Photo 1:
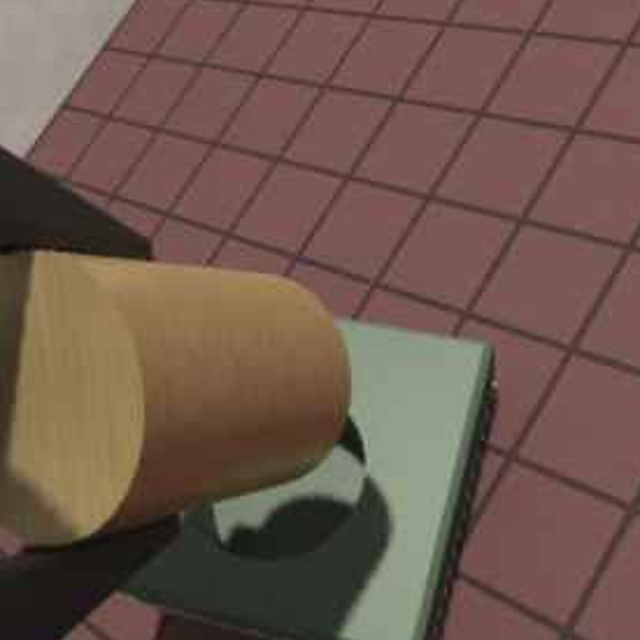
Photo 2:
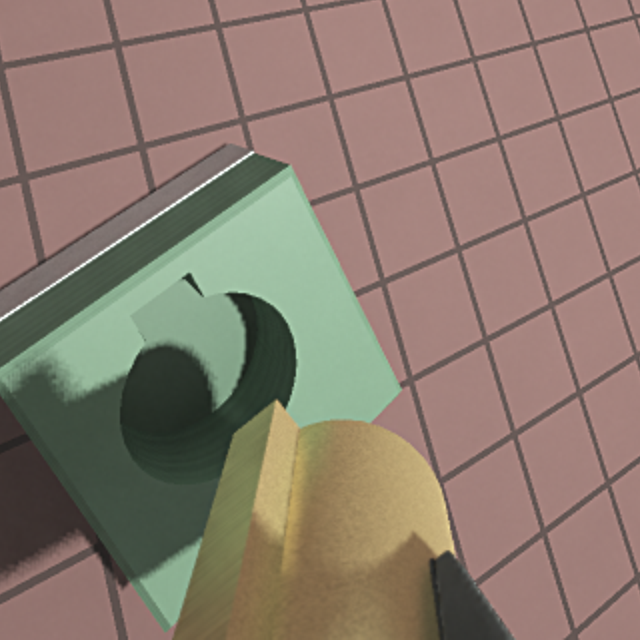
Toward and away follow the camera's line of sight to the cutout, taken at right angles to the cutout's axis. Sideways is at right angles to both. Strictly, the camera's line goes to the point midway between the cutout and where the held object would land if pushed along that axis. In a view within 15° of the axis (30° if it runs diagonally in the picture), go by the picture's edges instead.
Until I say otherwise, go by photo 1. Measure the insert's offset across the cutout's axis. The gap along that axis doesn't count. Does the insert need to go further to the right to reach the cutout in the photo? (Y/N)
N

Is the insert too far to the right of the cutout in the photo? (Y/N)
Y

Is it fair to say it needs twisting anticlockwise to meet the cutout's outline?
No

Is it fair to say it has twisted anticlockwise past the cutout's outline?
Yes

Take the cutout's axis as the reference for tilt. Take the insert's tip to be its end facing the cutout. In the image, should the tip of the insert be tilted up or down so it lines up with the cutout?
down

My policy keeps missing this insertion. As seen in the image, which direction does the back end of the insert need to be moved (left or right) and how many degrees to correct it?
Right, 21 degrees

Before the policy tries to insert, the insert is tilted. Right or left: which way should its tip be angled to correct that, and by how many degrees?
Left, 21 degrees

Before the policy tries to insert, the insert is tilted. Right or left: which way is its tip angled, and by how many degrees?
Right, 21 degrees
